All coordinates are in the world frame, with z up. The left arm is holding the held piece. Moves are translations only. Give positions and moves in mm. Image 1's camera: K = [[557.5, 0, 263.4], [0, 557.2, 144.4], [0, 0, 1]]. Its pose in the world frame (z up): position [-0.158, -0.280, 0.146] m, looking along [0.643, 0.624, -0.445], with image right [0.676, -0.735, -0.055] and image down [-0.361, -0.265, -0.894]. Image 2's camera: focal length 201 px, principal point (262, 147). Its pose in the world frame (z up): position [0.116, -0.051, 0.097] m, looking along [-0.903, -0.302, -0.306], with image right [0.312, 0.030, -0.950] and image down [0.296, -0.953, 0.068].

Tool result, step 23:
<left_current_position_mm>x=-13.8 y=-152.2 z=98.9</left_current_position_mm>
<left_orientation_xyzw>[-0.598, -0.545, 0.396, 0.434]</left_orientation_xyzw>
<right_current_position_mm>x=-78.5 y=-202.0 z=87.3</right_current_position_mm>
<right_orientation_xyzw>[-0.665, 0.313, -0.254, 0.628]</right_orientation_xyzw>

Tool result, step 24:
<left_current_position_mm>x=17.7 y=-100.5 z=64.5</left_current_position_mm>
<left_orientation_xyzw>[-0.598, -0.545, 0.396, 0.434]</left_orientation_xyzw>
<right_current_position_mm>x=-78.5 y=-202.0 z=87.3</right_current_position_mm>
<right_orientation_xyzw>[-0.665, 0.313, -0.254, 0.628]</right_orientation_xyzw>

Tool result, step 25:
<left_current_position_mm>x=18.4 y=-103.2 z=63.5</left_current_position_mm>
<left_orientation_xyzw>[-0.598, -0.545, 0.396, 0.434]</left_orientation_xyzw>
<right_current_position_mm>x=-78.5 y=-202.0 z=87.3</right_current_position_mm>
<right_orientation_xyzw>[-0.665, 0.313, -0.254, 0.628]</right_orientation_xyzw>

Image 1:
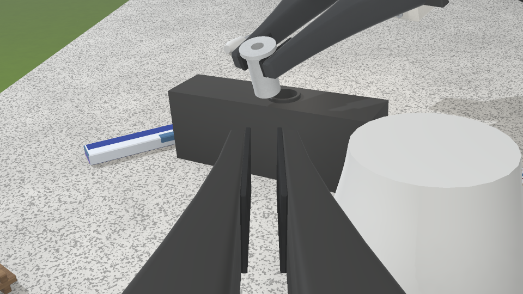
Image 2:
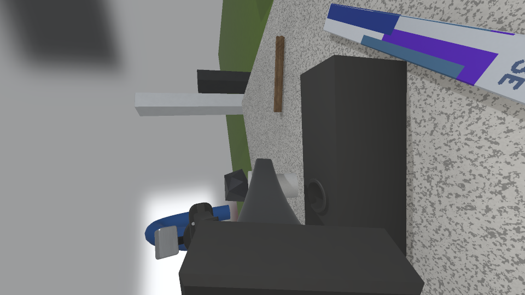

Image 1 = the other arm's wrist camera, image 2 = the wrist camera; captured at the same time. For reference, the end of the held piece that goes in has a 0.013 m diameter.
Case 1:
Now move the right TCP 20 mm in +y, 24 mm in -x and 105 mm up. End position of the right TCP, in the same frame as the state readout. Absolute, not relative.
x=-102.5 y=-182.0 z=192.3
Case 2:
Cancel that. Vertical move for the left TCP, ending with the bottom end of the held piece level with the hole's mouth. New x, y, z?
x=18.4 y=-103.2 z=58.4
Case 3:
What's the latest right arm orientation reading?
[-0.665, 0.313, -0.254, 0.628]
